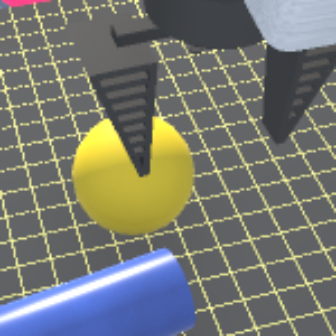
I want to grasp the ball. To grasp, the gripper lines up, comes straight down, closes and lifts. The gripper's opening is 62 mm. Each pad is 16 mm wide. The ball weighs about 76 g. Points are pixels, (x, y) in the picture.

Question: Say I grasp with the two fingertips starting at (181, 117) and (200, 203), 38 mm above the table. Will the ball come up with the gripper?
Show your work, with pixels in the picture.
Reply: Way in: clear.
The fingers overlap it by 15 mm from their tips.
They meet a corner or a slope.
That's too steep for friction to hold.
Answer: No.
